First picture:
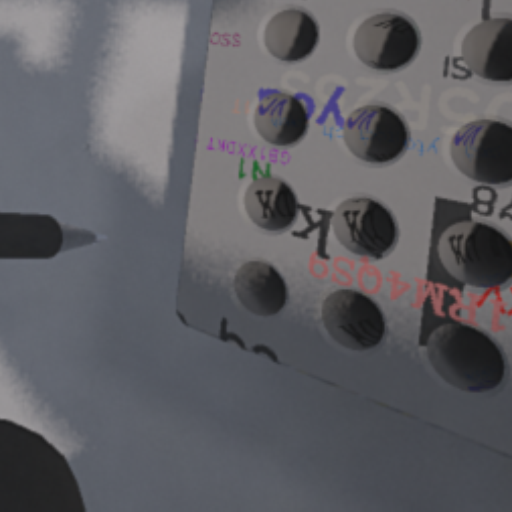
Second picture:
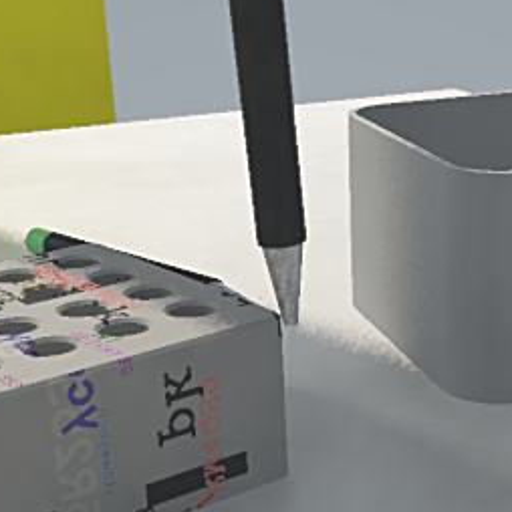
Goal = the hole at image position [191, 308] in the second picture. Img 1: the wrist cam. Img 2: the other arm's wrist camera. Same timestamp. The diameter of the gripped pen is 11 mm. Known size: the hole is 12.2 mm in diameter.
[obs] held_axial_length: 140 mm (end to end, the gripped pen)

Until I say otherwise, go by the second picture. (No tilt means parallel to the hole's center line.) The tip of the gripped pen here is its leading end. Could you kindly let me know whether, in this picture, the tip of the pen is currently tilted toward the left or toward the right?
The tip is tilted toward the right.

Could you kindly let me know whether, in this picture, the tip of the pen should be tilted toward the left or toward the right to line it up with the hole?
The tip should be tilted toward the left.

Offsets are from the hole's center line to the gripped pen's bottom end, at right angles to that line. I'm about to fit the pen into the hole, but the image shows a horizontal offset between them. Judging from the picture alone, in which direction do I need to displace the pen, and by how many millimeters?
Left, 23.6 mm.

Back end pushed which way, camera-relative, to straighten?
Away from the camera.

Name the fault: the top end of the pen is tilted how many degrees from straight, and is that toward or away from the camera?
2 degrees toward the camera

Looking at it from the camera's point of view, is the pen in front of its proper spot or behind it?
front

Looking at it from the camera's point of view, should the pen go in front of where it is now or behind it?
behind
